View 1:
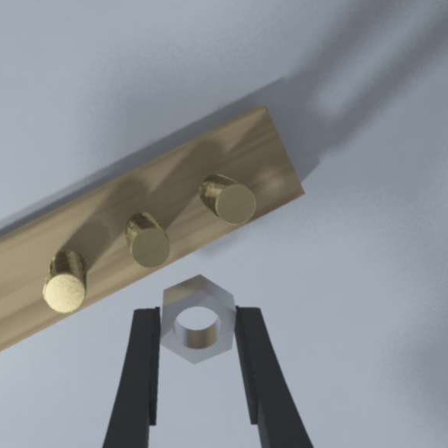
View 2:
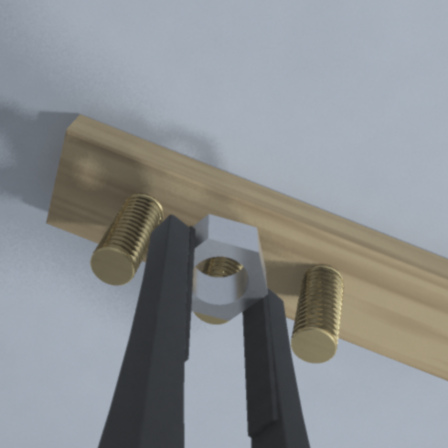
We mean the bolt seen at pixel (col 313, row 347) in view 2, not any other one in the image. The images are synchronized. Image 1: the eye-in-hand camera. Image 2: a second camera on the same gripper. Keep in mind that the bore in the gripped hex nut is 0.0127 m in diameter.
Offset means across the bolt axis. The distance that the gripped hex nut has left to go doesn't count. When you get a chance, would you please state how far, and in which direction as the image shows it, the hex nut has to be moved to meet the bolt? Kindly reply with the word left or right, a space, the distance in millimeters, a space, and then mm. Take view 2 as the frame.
right 27 mm
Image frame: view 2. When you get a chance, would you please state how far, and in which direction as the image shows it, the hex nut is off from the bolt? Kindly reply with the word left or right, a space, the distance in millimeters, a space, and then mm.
left 27 mm
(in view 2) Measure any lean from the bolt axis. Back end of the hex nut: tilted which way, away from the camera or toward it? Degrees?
Toward the camera, 2.7°
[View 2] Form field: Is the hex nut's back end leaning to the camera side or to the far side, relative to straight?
The back end leans 2.7° to the camera side.
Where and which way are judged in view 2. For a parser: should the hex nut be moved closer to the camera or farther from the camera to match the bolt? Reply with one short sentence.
It should be moved farther from the camera.
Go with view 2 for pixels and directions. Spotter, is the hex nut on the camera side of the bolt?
Yes
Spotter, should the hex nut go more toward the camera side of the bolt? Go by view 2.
No
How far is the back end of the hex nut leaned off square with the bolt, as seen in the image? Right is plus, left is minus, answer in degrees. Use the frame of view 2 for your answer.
11.5°
